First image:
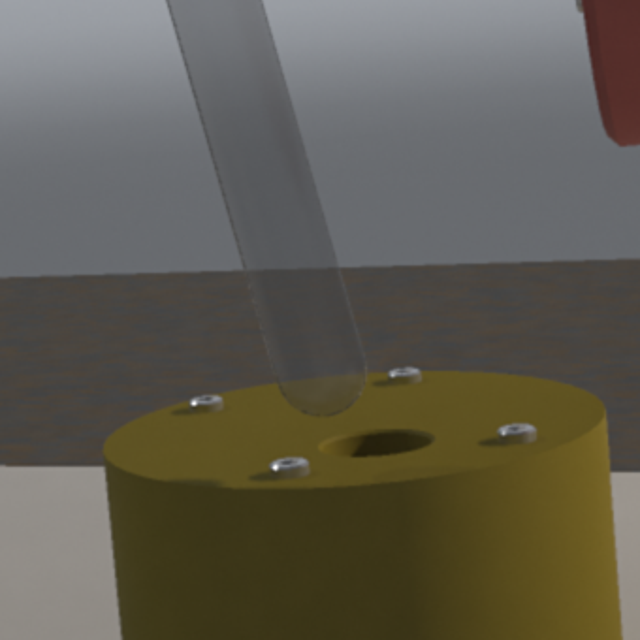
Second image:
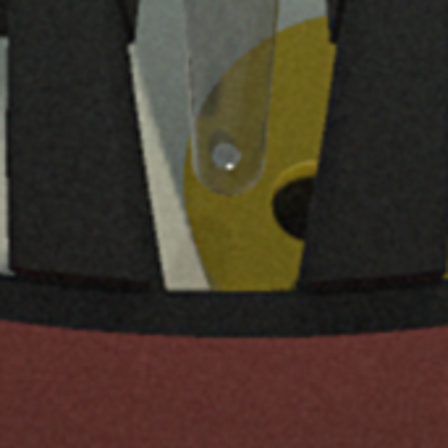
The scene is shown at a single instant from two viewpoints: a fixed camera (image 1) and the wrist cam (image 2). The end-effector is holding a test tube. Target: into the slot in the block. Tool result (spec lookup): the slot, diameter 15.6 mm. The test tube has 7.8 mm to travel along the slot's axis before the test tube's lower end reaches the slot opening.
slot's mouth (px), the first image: (376, 442)
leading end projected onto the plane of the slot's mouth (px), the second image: (229, 189)
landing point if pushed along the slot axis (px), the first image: (338, 470)
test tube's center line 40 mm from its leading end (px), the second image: (230, 32)
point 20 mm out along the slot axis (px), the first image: (364, 302)
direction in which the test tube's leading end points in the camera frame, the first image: [0.28, 0.96, 0.03]
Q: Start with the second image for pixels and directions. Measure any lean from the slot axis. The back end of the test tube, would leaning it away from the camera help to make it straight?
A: No
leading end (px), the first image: (333, 413)
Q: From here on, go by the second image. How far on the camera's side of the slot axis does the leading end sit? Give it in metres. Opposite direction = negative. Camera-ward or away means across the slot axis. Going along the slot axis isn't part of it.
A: 0.000
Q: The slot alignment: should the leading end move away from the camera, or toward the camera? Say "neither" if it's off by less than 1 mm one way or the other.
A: neither
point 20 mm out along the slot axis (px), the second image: (325, 169)
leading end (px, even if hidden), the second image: (228, 177)
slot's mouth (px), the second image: (313, 201)
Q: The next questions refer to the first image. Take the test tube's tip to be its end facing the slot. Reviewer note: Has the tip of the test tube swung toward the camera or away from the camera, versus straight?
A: The tip has swung 3° toward the camera.
